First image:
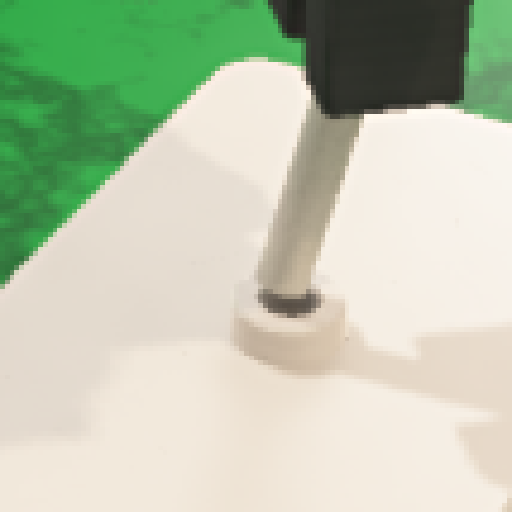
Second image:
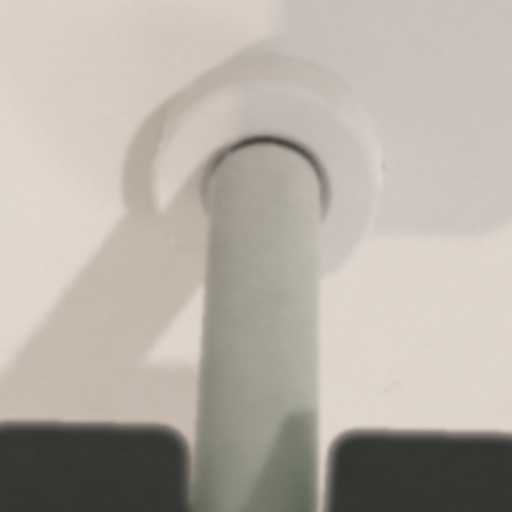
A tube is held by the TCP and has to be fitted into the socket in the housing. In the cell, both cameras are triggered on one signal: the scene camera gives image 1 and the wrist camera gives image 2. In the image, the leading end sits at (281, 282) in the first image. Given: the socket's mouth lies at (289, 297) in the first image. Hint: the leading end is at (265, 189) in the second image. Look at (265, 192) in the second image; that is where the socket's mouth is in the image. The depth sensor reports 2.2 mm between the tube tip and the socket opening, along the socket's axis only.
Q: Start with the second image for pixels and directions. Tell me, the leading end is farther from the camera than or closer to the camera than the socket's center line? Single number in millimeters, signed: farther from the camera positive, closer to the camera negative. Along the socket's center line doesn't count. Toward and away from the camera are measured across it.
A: -1.1
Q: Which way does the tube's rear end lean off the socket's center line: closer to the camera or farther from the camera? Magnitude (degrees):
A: farther, 13°
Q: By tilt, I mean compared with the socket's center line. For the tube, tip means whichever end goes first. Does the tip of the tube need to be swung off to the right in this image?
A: Yes.
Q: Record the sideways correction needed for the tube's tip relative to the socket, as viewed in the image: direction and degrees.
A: Right, 4°
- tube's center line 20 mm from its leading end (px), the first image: (329, 131)
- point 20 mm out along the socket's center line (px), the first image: (299, 151)
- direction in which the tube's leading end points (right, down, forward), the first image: [-0.20, 0.80, 0.56]
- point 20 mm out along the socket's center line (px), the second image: (243, 339)
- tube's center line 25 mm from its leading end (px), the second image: (255, 481)
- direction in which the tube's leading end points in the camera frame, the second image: [-0.02, -0.60, 0.80]
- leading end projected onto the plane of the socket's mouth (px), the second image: (267, 175)
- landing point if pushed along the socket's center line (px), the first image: (280, 298)
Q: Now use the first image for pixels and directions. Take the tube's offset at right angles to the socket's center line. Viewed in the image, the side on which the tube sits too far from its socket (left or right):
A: Left
